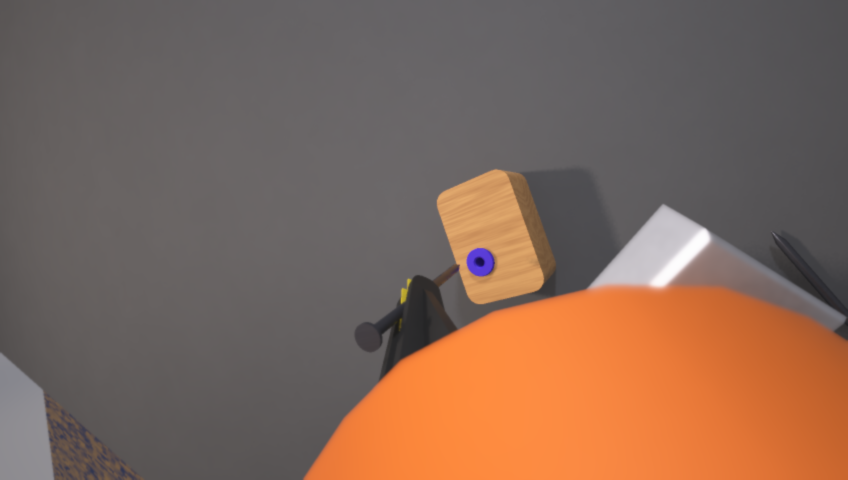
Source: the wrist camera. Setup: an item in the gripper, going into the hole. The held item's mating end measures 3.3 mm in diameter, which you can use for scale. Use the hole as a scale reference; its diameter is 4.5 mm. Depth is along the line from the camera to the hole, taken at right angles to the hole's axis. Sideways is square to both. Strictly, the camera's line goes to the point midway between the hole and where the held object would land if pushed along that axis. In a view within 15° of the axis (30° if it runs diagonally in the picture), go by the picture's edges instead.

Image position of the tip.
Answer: x=459, y=265
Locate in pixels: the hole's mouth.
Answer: x=479, y=262
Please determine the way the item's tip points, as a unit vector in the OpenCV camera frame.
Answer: [0.40, -0.19, 0.90]
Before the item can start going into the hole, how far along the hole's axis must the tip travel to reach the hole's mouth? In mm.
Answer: 21.5 mm
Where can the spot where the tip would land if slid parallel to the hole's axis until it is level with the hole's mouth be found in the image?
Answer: x=477, y=256
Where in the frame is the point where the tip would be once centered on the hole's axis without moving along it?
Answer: x=461, y=271
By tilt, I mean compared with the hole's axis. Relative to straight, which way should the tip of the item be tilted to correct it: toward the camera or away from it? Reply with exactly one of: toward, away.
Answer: toward
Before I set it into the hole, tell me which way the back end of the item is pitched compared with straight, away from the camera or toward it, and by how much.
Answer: Toward the camera by 2.8°
